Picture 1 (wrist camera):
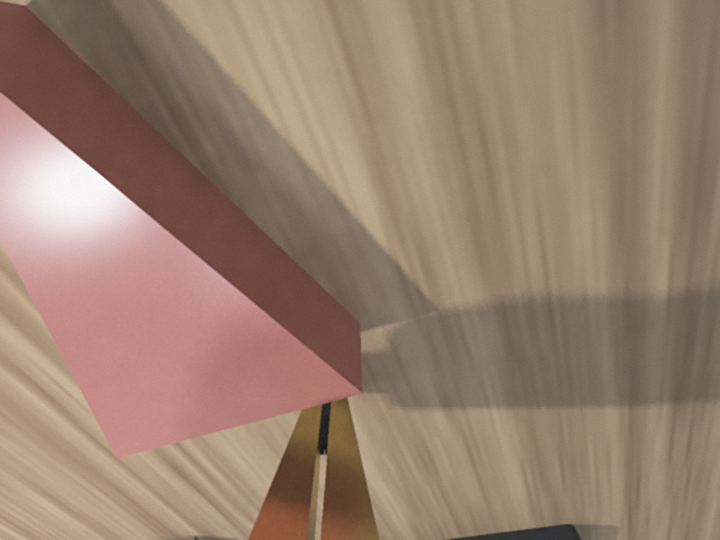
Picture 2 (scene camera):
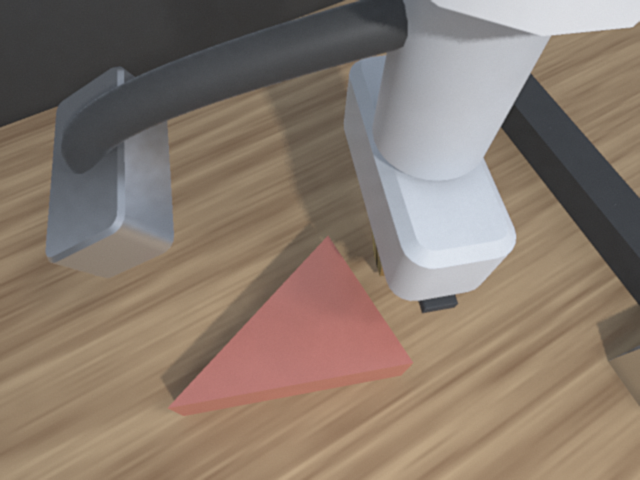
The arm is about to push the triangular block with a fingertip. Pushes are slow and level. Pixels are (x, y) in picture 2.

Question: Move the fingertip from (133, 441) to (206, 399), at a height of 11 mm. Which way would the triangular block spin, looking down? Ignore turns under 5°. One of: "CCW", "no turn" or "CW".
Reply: no turn
